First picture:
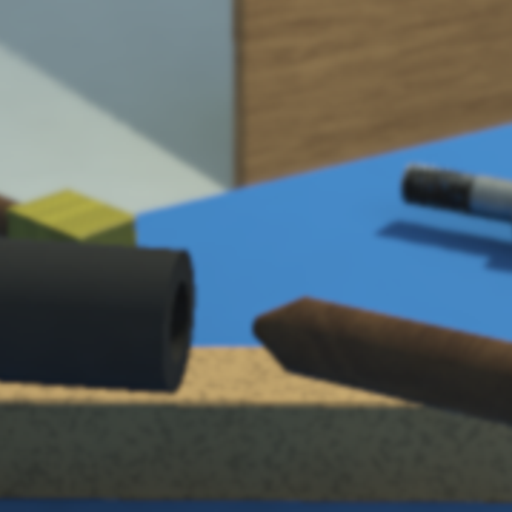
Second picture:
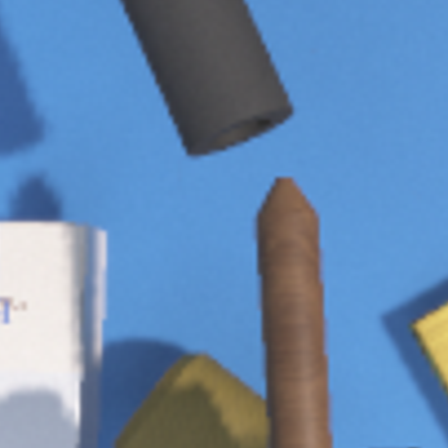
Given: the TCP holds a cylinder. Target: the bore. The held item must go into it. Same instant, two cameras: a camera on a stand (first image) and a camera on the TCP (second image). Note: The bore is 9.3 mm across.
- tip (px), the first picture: [256, 325]

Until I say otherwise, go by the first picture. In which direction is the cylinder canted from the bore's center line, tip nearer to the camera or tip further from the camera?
further

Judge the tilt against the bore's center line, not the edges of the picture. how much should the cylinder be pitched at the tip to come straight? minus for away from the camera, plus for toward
+17°
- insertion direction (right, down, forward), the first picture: [-1.00, -0.05, 0.07]
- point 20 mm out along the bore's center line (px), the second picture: [295, 261]
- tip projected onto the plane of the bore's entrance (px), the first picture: [185, 321]
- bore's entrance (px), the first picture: [179, 321]
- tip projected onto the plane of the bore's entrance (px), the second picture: [261, 126]
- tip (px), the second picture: [283, 178]
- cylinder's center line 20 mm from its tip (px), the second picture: [293, 317]

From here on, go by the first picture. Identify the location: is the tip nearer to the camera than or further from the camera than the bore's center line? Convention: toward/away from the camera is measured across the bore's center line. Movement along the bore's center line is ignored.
further

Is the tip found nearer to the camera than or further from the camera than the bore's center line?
further
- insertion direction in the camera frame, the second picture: [-0.38, -0.92, -0.10]
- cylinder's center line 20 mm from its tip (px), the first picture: [414, 361]
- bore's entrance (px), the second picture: [240, 133]

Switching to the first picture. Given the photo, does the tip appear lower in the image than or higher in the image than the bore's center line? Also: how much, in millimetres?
higher, 0.1 mm
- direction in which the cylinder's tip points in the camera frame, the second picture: [-0.07, -0.99, -0.14]
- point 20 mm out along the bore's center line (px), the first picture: [354, 332]
